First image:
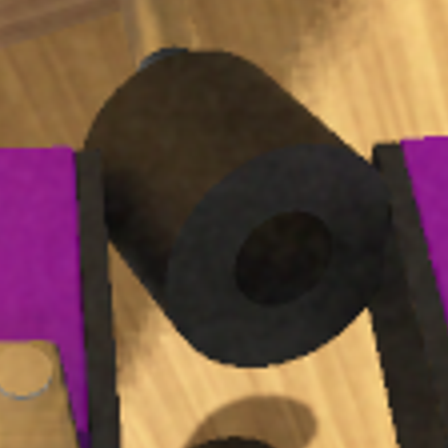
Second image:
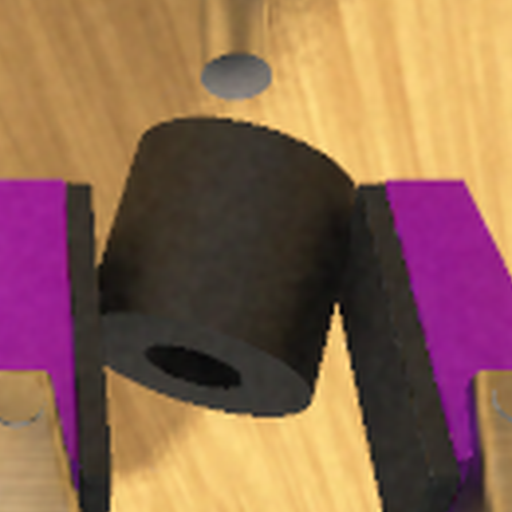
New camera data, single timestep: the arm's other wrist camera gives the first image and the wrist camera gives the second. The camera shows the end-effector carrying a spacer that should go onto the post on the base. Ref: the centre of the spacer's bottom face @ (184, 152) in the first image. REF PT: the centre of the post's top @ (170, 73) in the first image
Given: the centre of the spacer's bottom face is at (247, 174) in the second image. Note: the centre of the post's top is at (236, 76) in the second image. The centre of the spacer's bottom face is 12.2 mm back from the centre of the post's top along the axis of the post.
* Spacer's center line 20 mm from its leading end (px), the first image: (283, 258)
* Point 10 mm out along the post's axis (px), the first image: (186, 140)
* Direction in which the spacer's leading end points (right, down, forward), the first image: [-0.31, -0.38, 0.87]
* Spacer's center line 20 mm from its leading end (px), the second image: (193, 365)
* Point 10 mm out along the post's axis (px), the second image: (240, 152)
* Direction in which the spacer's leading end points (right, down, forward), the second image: [0.32, -0.84, 0.45]
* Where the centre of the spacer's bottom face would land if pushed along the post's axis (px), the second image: (242, 80)
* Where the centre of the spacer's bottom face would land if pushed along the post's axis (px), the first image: (164, 70)
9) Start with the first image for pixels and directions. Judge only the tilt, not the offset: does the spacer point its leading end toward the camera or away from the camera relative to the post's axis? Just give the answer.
Away
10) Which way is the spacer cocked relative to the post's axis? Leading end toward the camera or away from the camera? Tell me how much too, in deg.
Away, 11°
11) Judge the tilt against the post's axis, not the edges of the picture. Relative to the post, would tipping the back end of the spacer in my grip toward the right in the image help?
No
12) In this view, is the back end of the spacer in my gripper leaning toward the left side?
No
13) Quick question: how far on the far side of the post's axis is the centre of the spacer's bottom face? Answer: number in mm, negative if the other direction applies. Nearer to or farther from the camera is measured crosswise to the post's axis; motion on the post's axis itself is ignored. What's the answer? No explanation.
-0.7
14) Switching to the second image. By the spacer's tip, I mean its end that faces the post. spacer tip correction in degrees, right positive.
-17
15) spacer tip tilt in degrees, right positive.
17
